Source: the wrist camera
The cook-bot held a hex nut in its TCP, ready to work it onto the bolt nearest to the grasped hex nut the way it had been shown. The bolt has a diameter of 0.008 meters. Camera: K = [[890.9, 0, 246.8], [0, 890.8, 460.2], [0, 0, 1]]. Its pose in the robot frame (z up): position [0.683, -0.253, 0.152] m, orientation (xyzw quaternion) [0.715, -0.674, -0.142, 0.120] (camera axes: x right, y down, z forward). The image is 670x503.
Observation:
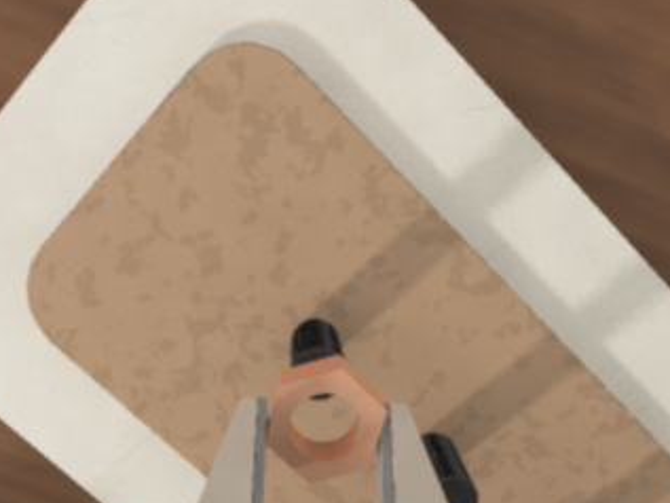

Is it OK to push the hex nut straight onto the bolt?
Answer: Yes. It's lined up and straight, so push it straight on.
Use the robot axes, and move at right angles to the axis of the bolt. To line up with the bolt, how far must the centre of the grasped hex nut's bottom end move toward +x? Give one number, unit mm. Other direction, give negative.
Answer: 0.0
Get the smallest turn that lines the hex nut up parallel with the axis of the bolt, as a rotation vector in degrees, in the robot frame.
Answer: [0, 0, 0]
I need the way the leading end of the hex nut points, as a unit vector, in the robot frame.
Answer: [0.00, 0.00, -1.00]
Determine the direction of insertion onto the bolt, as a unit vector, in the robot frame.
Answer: [0.00, 0.00, -1.00]
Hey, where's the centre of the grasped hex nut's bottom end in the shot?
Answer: (323, 410)
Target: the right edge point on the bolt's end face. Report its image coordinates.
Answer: (345, 371)
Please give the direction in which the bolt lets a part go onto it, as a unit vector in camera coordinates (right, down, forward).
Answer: [0.04, -0.36, 0.93]
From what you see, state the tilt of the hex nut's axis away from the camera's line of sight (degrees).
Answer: 18.2°
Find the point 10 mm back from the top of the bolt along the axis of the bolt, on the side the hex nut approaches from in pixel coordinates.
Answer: (321, 396)
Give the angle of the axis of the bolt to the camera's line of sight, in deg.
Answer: 15.9°
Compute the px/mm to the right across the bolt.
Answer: 7.1
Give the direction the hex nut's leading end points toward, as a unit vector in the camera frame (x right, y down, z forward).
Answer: [0.04, -0.36, 0.93]
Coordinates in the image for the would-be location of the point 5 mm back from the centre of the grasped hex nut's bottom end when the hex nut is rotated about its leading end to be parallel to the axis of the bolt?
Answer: (324, 423)
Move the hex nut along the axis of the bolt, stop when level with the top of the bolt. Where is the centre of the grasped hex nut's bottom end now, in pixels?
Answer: (318, 375)
